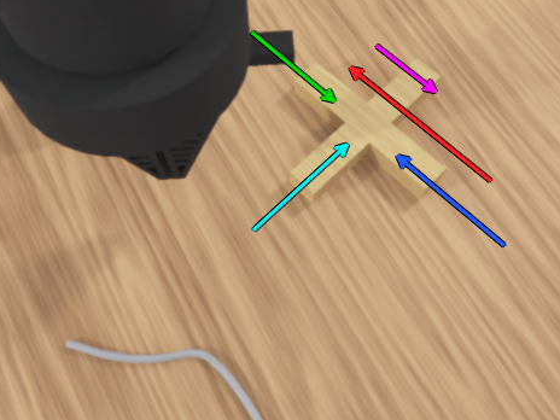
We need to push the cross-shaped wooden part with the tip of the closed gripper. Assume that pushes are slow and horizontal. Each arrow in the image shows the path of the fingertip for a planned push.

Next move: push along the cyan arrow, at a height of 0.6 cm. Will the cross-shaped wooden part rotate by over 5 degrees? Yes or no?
No
